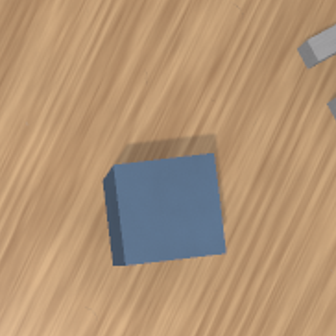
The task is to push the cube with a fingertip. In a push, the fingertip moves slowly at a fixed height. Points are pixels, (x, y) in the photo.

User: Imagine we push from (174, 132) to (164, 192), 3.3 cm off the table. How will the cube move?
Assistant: It slides along with almost no turn.
